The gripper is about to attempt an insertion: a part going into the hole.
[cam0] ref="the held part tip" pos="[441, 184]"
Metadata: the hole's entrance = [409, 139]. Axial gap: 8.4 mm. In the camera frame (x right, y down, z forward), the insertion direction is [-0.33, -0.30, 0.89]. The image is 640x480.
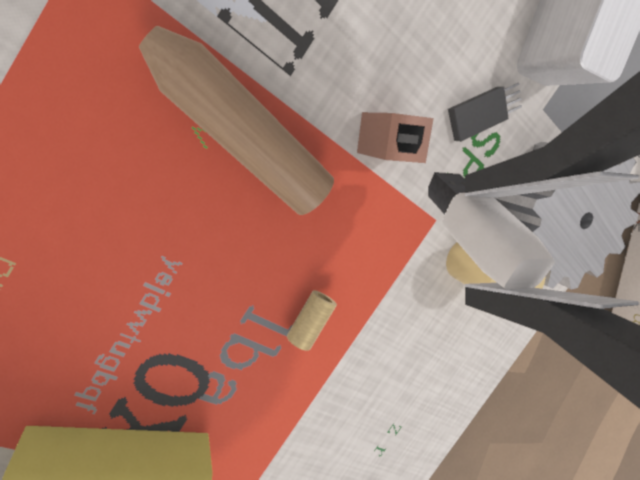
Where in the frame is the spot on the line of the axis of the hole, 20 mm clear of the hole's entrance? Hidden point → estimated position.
[456, 145]

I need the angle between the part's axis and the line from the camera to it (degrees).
45

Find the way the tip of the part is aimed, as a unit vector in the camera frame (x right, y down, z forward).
[-0.27, -0.61, 0.74]

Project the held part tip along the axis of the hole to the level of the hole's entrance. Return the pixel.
[423, 179]

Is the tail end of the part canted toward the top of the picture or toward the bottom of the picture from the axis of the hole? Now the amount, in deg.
20° down

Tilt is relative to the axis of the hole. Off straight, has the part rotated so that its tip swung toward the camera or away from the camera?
Toward the camera

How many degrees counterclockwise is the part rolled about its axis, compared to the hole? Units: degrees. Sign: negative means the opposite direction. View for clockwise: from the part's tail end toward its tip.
0

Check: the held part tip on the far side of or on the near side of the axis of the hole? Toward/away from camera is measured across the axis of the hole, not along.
Far side

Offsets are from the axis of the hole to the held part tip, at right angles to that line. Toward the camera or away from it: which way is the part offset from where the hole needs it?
Away
